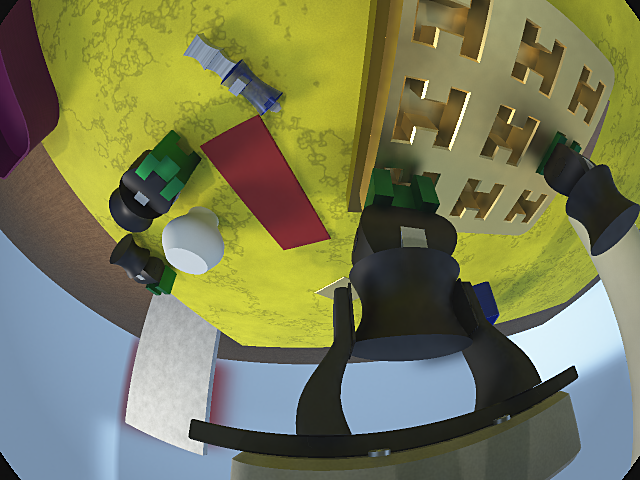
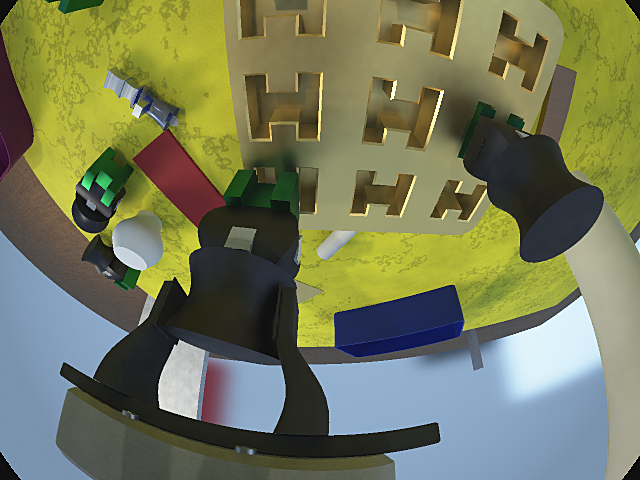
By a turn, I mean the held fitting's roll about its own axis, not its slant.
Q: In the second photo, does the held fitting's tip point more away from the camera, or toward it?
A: Away
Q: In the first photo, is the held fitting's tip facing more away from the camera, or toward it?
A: Away
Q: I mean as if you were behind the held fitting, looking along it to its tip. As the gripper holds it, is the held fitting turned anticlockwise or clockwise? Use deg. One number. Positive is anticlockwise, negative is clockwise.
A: -2
